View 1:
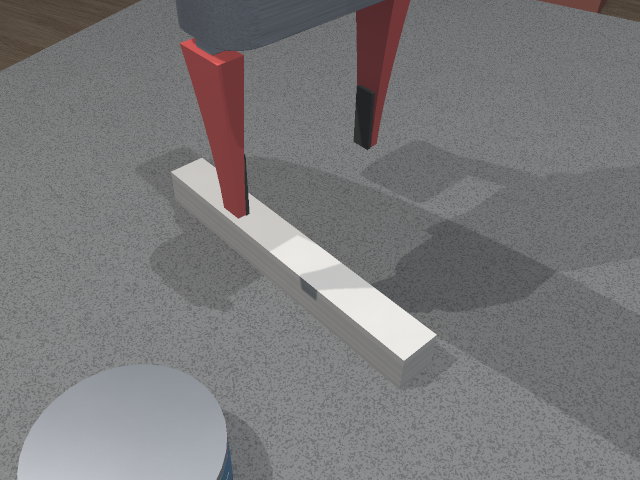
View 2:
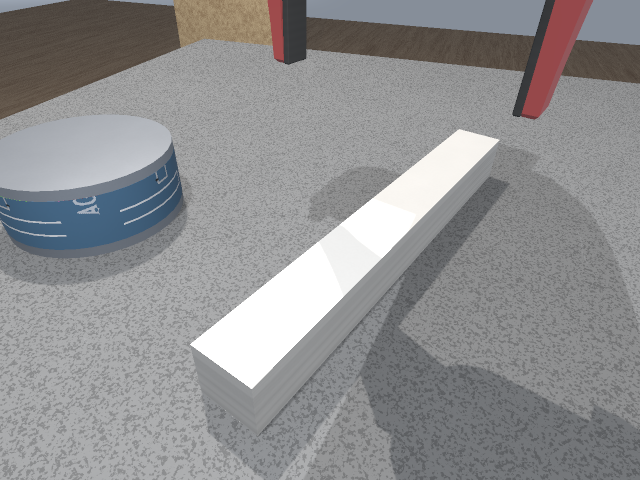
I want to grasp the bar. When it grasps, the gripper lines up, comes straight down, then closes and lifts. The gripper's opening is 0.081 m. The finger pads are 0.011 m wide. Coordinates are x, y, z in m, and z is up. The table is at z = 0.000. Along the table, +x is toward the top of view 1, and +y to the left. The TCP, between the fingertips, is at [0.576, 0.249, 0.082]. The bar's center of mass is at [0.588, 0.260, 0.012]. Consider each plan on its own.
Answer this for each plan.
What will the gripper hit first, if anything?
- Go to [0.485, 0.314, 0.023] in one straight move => The can
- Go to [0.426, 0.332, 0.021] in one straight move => The can
